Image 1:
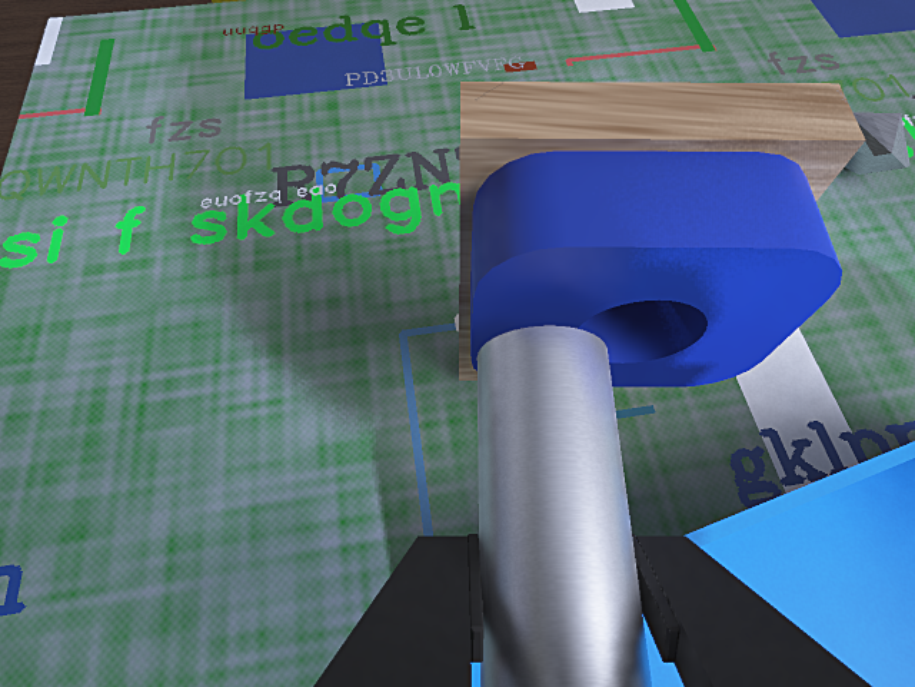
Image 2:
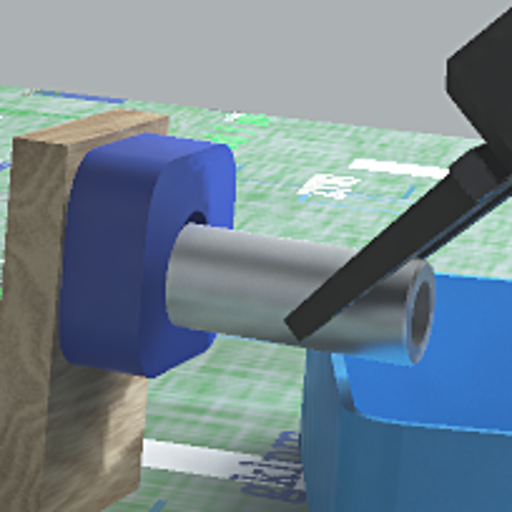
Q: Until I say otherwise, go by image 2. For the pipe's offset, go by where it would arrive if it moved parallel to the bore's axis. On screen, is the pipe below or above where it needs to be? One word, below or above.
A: below
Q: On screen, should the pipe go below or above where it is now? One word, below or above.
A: above
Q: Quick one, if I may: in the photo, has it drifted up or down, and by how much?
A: Down, 3 mm
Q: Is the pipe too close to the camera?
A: Yes.
